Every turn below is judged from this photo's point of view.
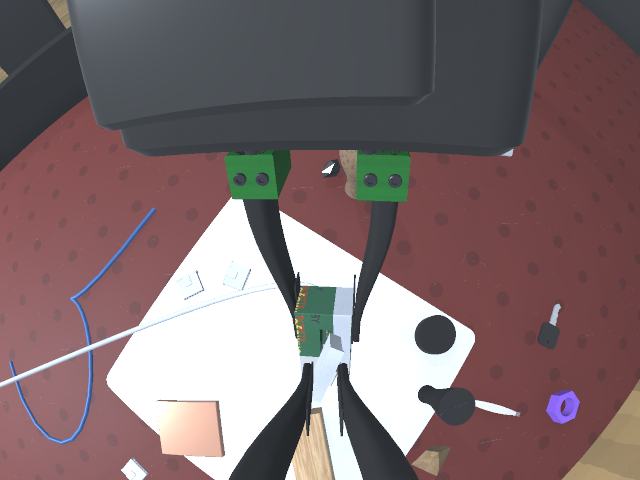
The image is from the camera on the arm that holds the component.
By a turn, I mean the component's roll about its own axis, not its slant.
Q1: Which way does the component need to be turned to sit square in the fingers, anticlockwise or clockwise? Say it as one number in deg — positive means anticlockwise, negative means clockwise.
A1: +22

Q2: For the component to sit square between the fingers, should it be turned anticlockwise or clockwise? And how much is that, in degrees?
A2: 22° anticlockwise
